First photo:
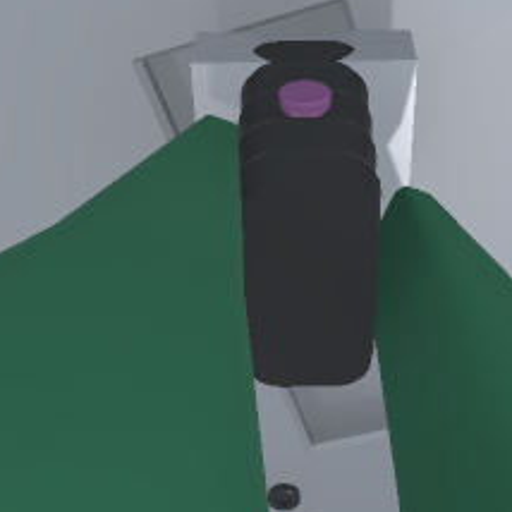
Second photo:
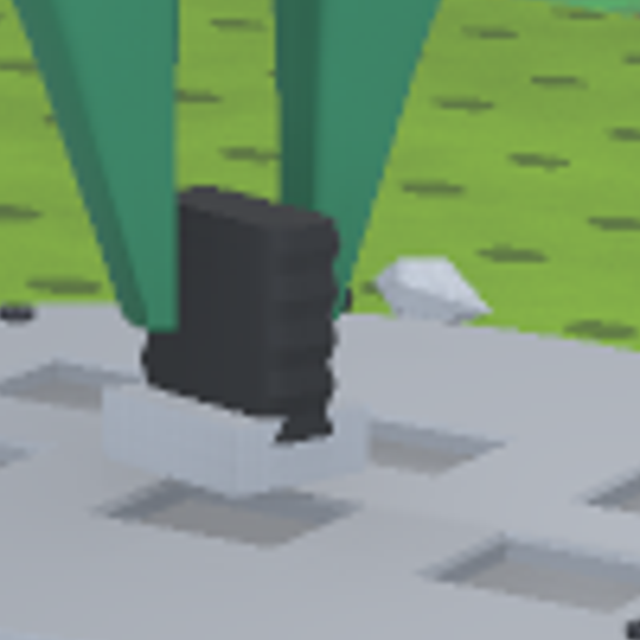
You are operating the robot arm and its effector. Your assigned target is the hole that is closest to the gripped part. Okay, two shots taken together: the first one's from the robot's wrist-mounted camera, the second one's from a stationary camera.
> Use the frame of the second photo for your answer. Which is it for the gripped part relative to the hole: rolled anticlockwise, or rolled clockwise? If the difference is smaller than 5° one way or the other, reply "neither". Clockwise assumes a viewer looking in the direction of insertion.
clockwise

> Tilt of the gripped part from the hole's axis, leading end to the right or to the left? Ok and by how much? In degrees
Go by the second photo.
0°

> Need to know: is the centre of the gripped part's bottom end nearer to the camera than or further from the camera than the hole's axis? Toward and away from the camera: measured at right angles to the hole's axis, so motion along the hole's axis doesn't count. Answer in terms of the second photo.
further

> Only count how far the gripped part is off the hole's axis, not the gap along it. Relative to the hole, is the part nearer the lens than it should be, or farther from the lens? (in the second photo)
Farther

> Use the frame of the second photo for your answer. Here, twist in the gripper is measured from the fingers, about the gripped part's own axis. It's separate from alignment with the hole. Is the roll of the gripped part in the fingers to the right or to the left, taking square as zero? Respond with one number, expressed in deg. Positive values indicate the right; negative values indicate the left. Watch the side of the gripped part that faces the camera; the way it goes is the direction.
24
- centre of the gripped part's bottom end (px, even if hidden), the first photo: (304, 120)
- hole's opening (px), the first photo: (271, 124)
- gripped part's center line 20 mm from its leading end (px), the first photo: (305, 209)
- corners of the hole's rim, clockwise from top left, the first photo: (140, 64), (340, 5), (392, 179), (213, 227)
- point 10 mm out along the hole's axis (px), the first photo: (270, 164)
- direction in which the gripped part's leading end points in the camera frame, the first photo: [0.00, -0.60, 0.80]
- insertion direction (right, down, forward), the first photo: [0.00, -0.60, 0.80]
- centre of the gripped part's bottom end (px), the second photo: (235, 465)
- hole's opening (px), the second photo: (228, 508)
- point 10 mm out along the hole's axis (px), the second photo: (230, 435)
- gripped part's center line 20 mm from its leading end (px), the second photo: (239, 317)
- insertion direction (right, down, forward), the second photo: [-0.09, 0.91, 0.41]
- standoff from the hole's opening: 0.0046 m
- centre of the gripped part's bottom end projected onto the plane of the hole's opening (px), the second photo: (234, 499)
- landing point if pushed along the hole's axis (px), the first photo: (303, 103)
